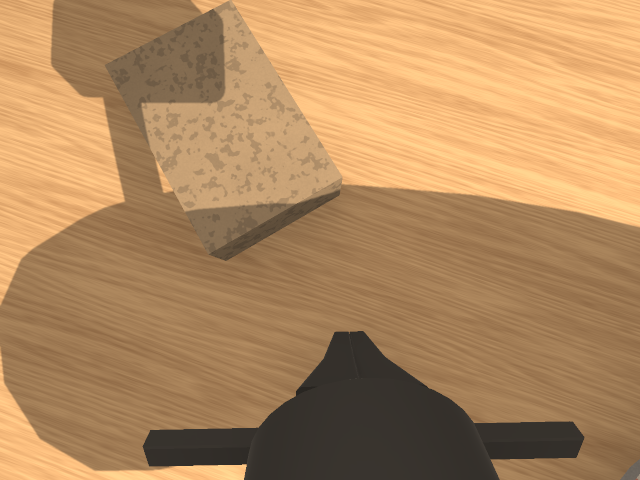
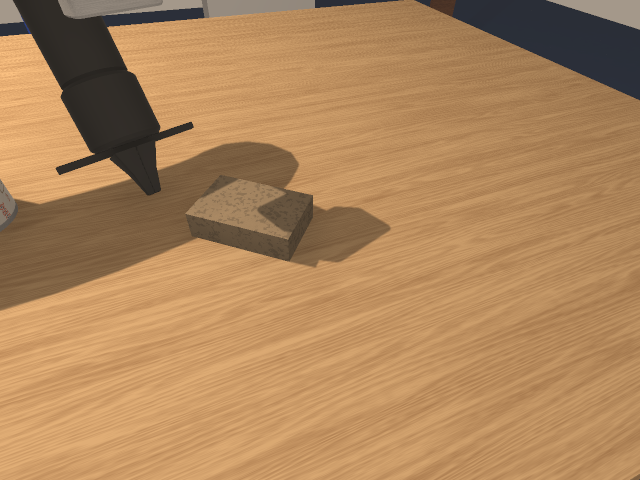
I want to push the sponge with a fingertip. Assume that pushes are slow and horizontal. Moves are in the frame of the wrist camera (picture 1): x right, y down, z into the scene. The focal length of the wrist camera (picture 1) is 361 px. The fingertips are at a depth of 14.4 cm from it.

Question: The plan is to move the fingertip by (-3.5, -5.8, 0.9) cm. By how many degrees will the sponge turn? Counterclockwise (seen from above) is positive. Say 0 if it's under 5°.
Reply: 0
